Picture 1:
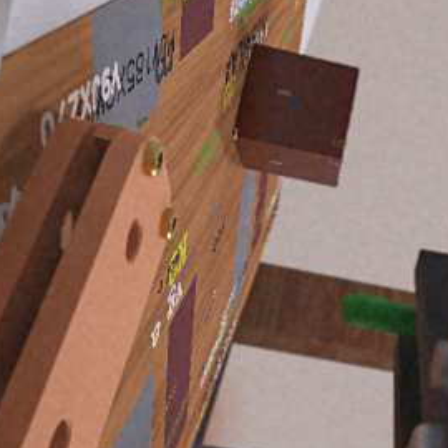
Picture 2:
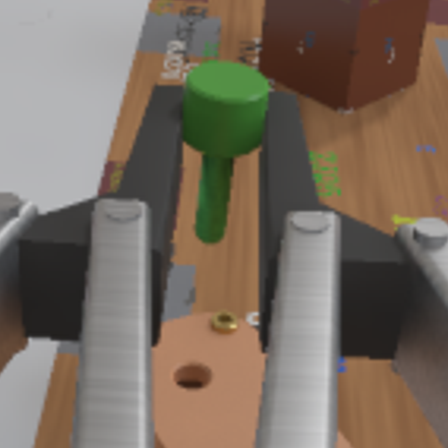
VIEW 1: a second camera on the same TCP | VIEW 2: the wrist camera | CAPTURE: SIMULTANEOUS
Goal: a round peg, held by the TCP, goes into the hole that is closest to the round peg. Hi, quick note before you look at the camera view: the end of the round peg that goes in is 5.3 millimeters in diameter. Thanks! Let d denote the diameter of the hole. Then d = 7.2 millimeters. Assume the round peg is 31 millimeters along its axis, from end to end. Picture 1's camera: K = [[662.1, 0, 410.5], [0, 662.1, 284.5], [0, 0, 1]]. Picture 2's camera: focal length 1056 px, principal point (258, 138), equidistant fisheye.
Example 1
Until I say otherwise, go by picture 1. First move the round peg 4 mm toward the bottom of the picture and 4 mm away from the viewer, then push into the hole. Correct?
Not yet. That move goes the wrong way. Swing the round peg's rear end 2.4° toward the top of the picture, pivoting on its leading end. Shift the round peg 4 mm toward the top of the picture and 4 mm away from the viewer. Then push it straight in.
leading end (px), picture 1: (341, 305)
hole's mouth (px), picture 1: (134, 240)
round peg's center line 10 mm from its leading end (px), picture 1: (400, 318)
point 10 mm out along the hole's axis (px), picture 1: (196, 252)
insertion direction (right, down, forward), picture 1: [-0.97, -0.19, -0.12]
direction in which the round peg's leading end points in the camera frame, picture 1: [-0.97, -0.23, -0.11]
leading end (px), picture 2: (208, 241)
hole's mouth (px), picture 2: (191, 375)
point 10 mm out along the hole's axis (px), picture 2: (194, 335)
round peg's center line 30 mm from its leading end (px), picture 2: (227, 84)
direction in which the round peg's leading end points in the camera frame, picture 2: [-0.12, 0.85, 0.51]
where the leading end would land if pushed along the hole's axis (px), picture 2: (196, 394)
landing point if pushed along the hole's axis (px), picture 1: (122, 263)
